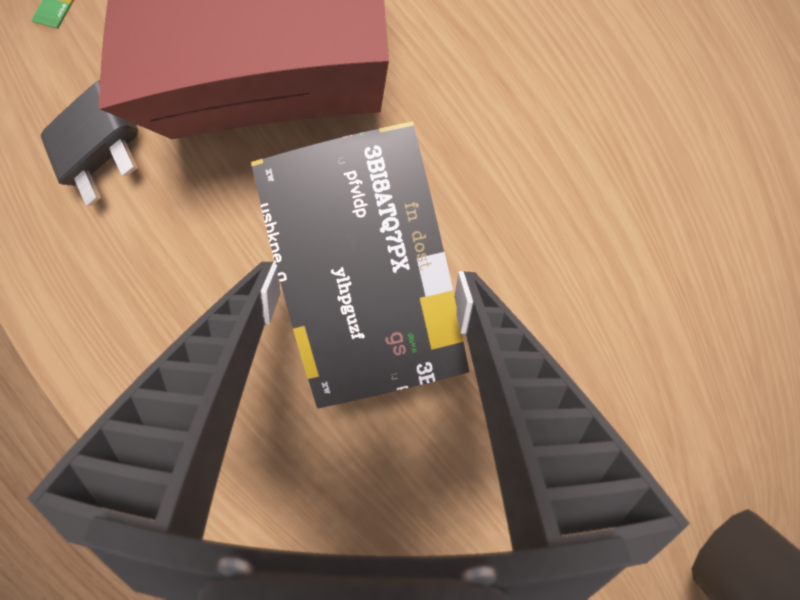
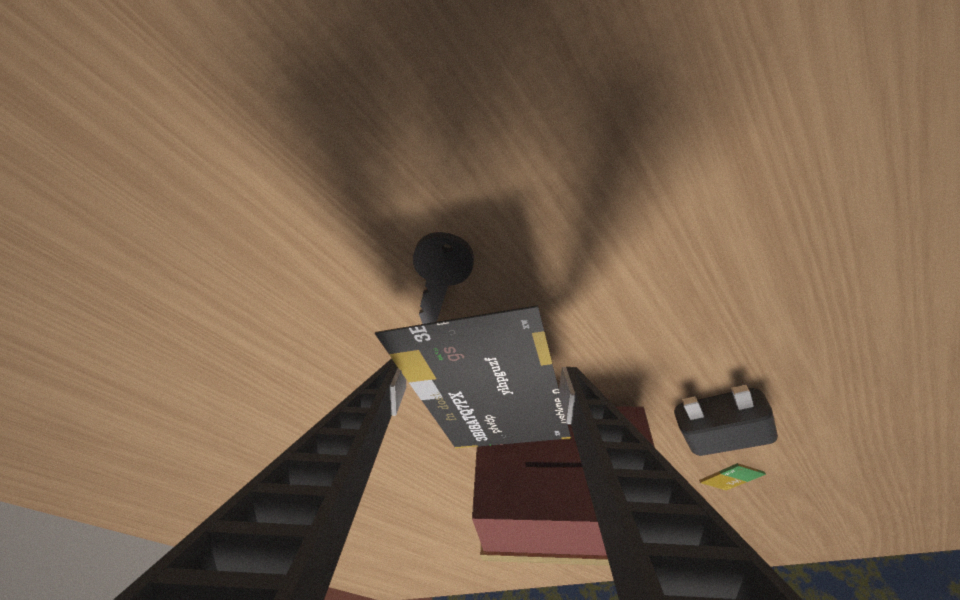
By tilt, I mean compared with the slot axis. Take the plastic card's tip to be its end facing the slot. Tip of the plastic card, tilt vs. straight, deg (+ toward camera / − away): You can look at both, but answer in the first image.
-3°
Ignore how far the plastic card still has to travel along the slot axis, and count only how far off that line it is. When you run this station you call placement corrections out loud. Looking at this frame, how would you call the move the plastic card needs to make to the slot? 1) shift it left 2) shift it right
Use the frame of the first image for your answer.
1
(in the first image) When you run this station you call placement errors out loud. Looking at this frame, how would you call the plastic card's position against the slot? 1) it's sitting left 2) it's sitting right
2
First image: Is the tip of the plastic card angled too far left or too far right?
Too far left
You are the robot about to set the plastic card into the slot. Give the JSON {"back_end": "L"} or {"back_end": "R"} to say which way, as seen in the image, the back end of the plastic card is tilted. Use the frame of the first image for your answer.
{"back_end": "R"}
